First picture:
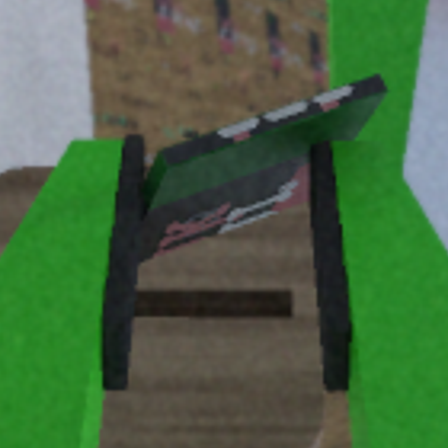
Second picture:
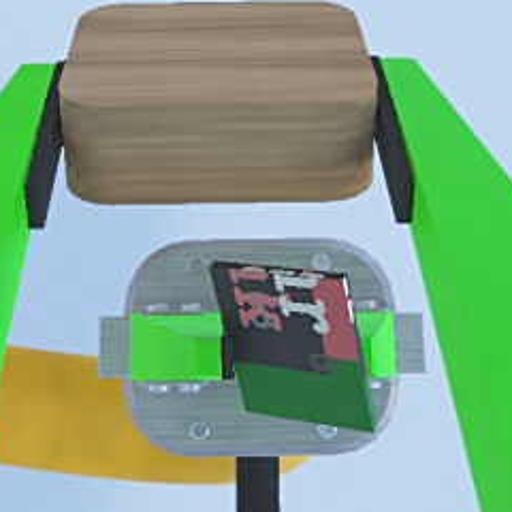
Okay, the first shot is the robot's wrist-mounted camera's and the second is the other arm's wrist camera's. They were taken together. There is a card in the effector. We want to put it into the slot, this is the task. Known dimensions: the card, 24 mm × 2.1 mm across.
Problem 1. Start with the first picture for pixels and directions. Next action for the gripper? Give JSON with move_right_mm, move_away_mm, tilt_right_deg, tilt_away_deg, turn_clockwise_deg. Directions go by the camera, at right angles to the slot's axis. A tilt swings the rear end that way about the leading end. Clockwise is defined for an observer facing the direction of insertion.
{"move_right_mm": -3.2, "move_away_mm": -1.9, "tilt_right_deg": -11, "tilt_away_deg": 1, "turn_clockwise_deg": 24}
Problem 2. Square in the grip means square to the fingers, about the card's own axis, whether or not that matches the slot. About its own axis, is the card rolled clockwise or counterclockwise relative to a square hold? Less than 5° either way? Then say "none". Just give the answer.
Counterclockwise
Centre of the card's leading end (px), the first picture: (214, 226)
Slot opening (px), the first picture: (190, 303)
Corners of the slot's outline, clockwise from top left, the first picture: (89, 288), (292, 289), (292, 318), (87, 317)
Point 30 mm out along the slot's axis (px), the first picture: (185, 222)
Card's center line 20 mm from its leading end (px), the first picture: (251, 163)
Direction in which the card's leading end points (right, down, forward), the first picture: [-0.20, 0.45, 0.87]
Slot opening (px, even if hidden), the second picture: (256, 141)
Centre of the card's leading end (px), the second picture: (276, 270)
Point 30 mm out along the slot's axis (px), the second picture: (256, 297)
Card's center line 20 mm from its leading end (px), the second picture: (297, 365)
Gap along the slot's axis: 2.30 cm
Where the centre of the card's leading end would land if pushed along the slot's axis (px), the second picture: (277, 147)
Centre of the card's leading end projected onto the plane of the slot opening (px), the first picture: (215, 287)
